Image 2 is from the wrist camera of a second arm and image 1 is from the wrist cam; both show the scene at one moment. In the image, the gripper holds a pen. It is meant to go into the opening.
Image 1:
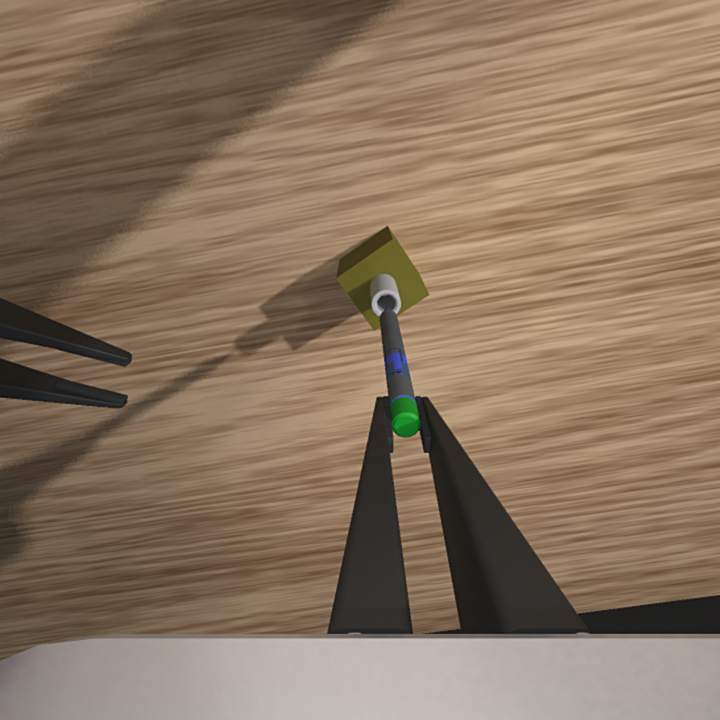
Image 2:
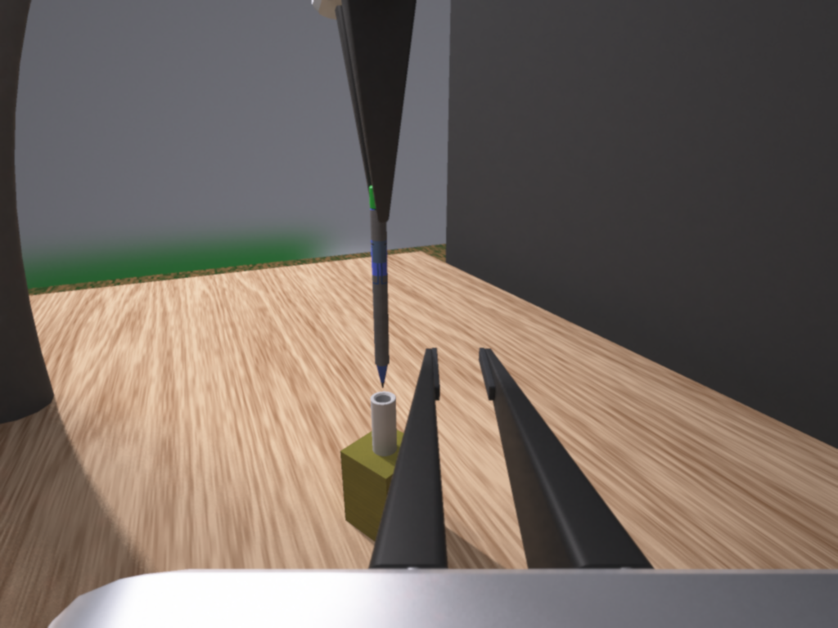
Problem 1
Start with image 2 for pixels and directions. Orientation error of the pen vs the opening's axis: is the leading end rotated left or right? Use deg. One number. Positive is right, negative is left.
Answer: -0.4

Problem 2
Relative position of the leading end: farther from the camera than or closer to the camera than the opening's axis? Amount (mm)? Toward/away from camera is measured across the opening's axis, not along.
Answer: closer, 0.1 mm

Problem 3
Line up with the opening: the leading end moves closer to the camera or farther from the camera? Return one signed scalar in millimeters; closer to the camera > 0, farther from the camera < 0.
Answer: -0.1
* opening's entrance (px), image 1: (386, 304)
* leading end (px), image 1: (386, 308)
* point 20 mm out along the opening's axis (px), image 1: (387, 314)
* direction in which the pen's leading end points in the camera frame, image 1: [0.00, -0.39, 0.92]
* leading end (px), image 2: (382, 387)
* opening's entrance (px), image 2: (383, 397)
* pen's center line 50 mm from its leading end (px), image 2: (381, 322)
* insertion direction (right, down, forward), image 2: [0.00, 0.93, 0.36]
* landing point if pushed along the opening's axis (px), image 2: (383, 397)
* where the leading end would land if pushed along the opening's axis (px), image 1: (386, 304)
